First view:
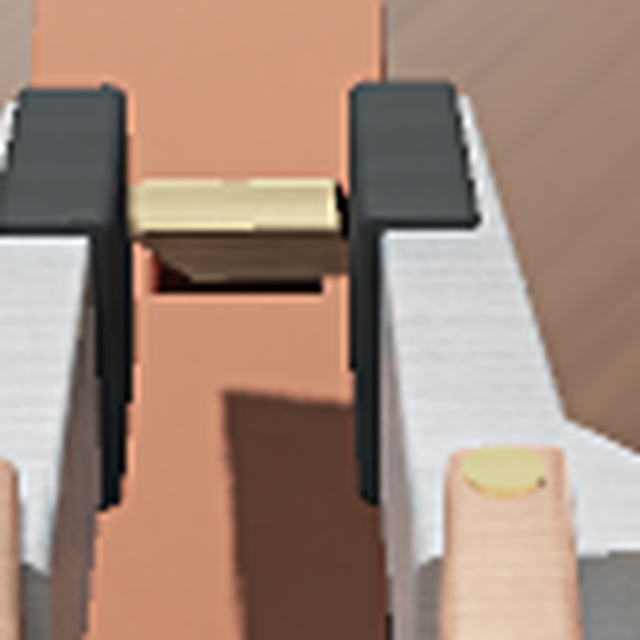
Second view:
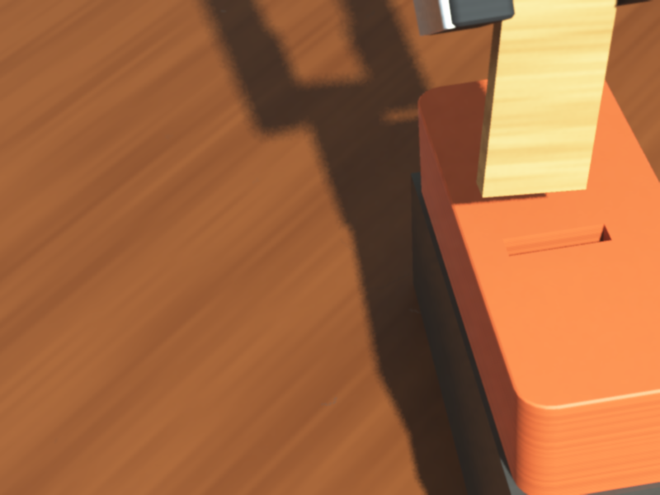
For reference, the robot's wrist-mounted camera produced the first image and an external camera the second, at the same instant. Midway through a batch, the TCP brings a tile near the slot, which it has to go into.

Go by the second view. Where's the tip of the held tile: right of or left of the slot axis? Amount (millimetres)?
4.2 mm left
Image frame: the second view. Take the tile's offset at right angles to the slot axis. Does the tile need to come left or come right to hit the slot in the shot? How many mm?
Right, 4.2 mm
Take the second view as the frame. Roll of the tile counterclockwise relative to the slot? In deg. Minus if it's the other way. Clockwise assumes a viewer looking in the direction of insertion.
+1.1
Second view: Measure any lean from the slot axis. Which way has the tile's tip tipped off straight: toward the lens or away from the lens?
Toward the lens, by 2.9°.
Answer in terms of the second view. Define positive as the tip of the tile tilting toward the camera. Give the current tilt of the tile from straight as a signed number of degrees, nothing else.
2.9
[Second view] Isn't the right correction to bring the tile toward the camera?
No
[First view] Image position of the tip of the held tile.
(283, 257)
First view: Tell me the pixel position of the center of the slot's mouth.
(236, 273)
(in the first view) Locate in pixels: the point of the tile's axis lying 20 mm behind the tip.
(259, 234)
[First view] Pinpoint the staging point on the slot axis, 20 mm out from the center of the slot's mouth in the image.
(233, 247)
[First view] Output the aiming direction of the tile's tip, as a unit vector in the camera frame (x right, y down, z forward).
[0.09, 0.17, 0.98]
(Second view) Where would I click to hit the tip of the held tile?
(530, 186)
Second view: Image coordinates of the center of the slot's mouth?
(557, 239)
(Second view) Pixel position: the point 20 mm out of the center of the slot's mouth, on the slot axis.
(560, 135)
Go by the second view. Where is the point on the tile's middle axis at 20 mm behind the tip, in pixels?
(546, 72)
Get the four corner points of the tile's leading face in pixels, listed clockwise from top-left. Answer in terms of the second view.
(476, 183), (578, 175), (585, 190), (482, 198)
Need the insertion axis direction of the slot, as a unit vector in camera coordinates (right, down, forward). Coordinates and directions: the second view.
[0.08, 0.76, 0.65]
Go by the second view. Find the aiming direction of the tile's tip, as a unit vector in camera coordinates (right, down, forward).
[-0.02, 0.78, 0.62]
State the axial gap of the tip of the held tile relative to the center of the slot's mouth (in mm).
11.4
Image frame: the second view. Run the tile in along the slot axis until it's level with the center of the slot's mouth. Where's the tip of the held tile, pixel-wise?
(529, 244)
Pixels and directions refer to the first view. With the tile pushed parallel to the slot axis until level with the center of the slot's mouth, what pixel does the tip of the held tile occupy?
(283, 271)
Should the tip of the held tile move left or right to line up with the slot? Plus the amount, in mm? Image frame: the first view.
4.4 mm left
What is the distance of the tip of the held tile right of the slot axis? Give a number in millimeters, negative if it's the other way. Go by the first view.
+4.4
